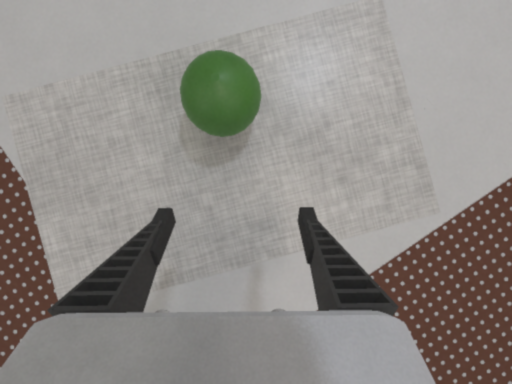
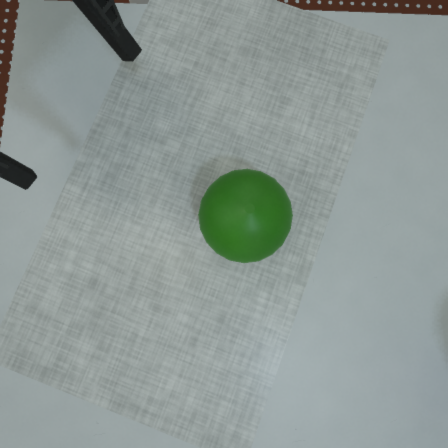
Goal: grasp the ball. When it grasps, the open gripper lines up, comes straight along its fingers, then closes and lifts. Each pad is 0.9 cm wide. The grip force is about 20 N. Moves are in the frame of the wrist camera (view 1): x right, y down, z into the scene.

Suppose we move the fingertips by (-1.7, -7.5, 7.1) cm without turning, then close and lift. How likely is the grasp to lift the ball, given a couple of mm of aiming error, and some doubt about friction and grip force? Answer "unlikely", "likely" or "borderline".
borderline
